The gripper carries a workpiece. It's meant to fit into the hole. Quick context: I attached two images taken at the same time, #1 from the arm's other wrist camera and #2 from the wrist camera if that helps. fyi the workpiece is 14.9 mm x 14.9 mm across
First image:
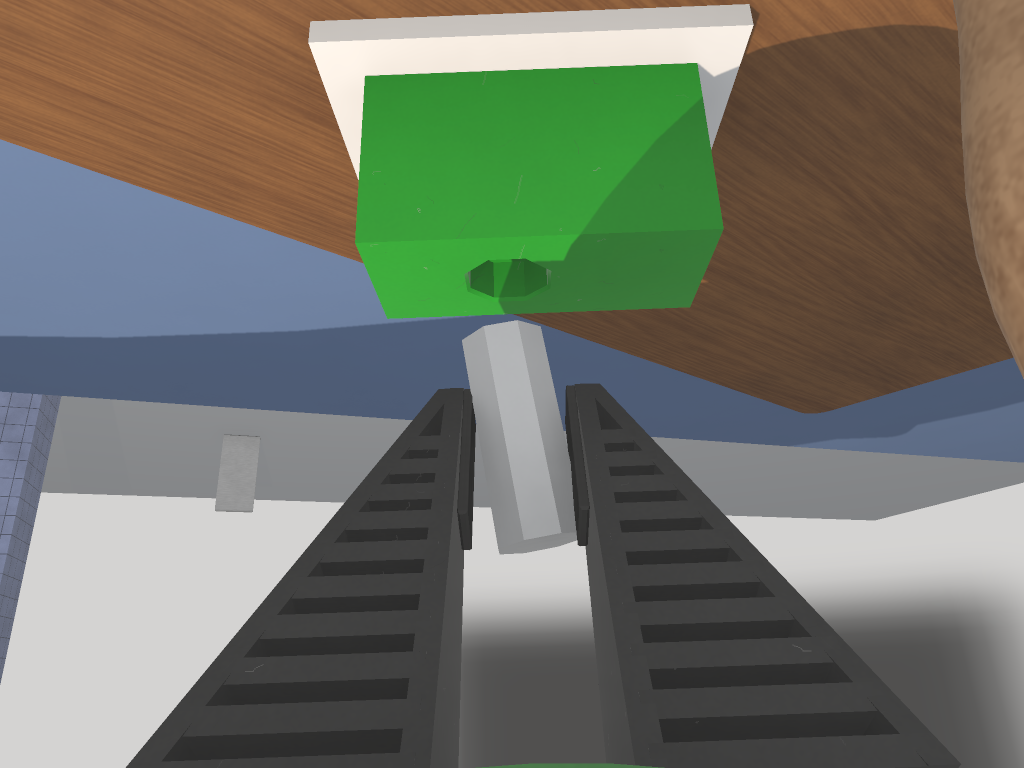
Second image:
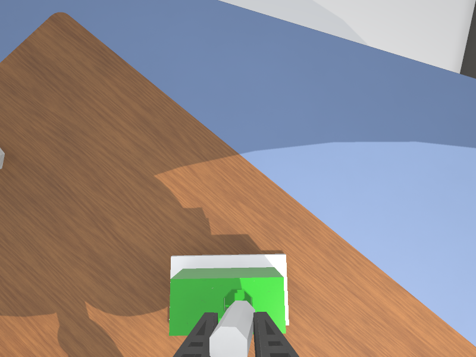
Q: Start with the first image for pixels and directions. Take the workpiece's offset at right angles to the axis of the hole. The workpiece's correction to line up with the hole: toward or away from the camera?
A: Away

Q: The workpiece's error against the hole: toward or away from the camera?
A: Toward
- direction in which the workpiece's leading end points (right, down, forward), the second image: [0.14, 0.17, 0.98]
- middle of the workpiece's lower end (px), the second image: [241, 315]
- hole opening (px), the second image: [238, 304]
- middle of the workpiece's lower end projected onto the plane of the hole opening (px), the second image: [240, 307]
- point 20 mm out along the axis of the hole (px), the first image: [511, 374]
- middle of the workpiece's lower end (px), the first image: [501, 340]
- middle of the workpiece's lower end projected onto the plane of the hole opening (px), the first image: [500, 276]
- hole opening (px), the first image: [508, 281]
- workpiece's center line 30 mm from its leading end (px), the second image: [231, 338]

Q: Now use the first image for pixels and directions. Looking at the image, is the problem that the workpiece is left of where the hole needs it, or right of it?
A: It's left of it.

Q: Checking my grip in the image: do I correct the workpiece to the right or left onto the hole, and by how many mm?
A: Right, 1.6 mm
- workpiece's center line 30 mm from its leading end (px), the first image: [532, 493]
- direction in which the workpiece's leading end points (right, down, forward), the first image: [-0.19, -0.91, 0.36]
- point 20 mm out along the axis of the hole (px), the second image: [238, 315]

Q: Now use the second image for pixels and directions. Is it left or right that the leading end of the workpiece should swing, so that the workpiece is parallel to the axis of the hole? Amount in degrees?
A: left, 9 degrees

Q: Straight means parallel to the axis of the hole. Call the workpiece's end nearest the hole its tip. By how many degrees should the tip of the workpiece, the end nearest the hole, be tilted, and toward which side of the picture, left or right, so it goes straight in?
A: 9° to the left
